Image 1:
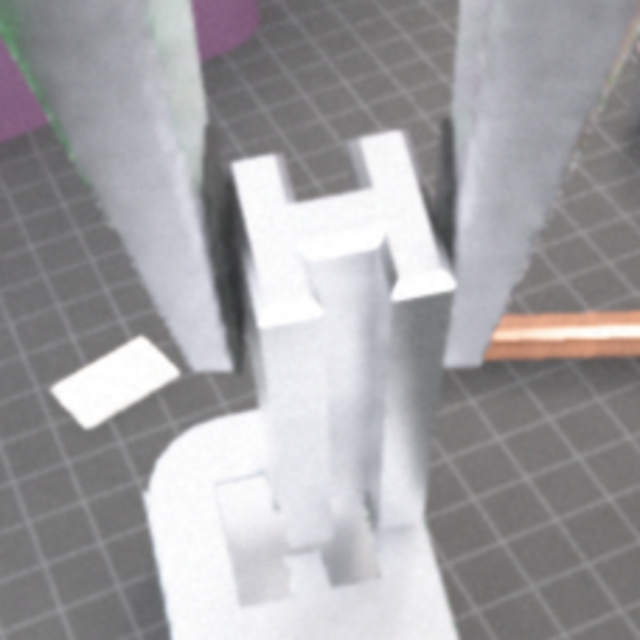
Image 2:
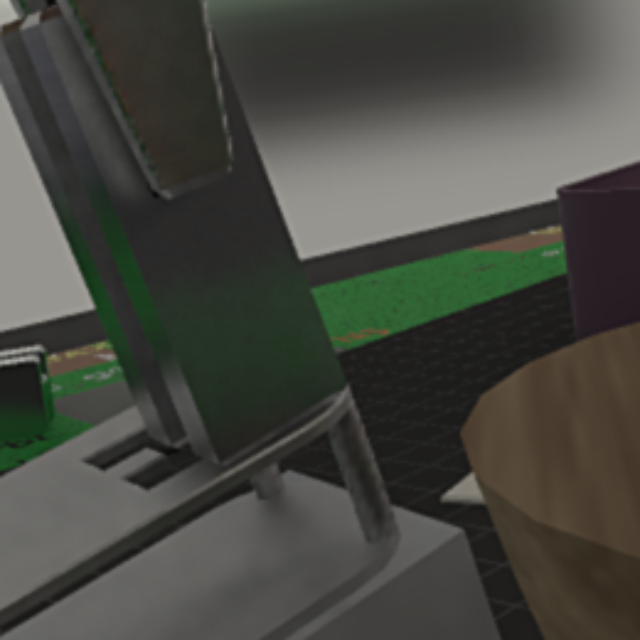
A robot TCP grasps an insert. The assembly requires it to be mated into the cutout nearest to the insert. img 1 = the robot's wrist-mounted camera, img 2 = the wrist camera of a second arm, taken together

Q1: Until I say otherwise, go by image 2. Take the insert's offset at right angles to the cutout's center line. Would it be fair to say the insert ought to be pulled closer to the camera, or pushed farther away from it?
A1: pushed
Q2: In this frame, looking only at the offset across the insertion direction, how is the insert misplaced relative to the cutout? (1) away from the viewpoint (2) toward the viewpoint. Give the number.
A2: 2
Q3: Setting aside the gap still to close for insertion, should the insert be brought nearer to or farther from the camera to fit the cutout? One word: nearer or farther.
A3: farther
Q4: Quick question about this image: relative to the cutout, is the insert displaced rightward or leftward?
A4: It's displaced rightward.
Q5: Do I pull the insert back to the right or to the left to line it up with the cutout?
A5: left
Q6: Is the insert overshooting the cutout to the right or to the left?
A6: right
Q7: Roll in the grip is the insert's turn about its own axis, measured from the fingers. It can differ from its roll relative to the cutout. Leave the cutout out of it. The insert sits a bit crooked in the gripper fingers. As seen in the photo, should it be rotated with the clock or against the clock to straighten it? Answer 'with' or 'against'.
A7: with
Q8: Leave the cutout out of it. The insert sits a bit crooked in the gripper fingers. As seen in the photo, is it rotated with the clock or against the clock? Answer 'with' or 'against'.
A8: against
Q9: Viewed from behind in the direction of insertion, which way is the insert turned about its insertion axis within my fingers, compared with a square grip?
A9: Anticlockwise
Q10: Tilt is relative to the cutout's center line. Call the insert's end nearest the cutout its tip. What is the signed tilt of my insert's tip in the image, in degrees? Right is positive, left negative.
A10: 2°
